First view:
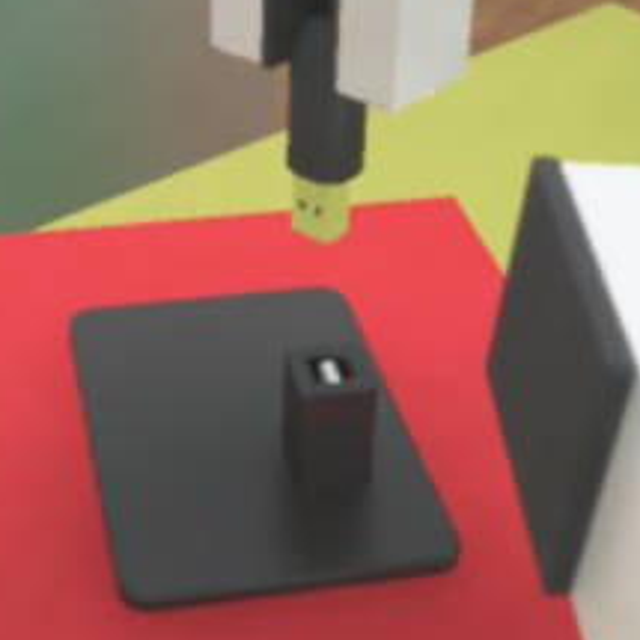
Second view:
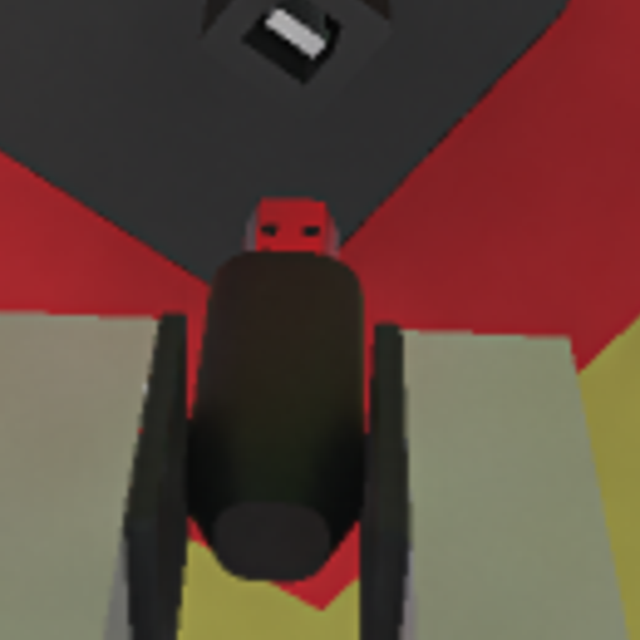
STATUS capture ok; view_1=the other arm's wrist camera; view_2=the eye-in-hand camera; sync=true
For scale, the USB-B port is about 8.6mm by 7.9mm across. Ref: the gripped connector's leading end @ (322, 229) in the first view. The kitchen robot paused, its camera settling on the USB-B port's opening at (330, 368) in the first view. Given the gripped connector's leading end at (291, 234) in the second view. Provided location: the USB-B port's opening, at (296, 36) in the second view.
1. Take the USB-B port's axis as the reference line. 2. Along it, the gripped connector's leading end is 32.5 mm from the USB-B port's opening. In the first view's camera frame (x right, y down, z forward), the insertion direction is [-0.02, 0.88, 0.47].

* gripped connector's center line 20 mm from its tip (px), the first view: (326, 127)
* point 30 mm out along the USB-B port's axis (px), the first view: (338, 232)
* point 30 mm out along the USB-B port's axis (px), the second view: (293, 174)
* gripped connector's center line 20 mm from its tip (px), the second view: (282, 363)
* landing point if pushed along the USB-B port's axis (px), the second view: (294, 75)
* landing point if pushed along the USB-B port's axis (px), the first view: (314, 379)
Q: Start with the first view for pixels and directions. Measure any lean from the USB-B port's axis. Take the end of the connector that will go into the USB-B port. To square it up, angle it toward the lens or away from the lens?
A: Away from the lens
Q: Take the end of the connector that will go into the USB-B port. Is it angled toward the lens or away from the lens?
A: Toward the lens
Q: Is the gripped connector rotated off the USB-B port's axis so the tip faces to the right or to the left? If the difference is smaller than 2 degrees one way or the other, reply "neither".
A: neither
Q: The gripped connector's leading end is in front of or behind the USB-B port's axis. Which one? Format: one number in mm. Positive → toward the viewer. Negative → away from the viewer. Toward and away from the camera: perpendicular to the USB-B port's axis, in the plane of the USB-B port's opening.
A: 4
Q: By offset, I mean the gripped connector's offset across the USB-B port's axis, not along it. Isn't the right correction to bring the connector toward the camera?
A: No
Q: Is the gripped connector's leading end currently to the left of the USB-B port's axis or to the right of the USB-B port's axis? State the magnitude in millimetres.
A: 3 mm left
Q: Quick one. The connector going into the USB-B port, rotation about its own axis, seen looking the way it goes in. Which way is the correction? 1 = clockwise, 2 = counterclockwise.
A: 1
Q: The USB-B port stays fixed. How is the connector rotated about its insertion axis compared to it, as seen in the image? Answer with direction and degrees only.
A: counterclockwise 35.8 degrees
